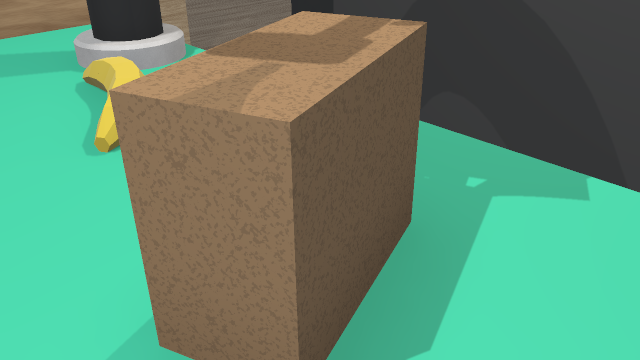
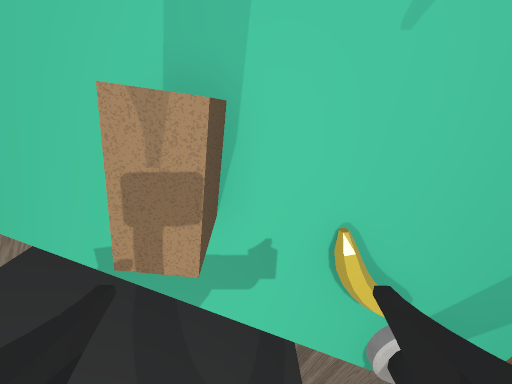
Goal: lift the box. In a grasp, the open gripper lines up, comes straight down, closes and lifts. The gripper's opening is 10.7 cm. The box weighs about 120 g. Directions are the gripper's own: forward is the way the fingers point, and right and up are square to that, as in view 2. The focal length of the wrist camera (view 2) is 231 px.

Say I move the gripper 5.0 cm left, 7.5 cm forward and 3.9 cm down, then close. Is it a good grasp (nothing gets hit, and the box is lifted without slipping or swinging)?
No.

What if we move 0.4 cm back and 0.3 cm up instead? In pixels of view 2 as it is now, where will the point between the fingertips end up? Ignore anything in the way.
(246, 290)

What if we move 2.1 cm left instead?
(194, 289)
